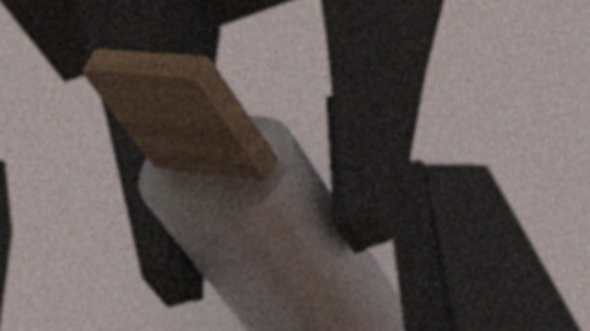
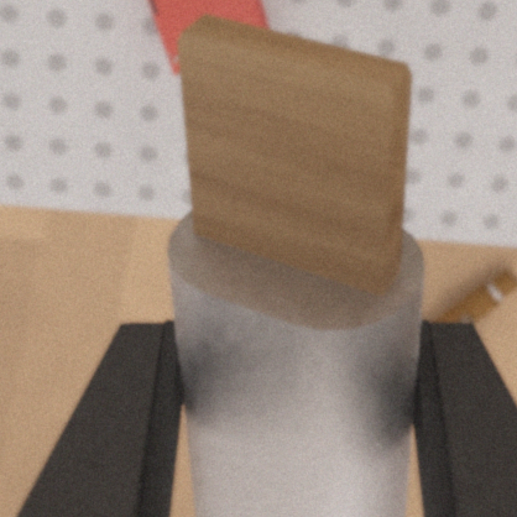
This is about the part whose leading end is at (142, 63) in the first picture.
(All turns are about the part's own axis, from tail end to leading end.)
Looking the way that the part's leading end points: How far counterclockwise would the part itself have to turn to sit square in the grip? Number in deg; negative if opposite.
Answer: -27.9

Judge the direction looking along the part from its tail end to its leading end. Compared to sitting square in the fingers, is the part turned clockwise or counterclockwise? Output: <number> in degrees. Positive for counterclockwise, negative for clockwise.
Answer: 27.9

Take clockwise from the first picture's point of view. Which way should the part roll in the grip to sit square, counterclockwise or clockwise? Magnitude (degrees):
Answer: counterclockwise, 27.9°

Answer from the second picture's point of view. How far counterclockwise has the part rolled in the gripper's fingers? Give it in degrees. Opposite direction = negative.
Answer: -27.9

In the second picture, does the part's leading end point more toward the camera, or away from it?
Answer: toward
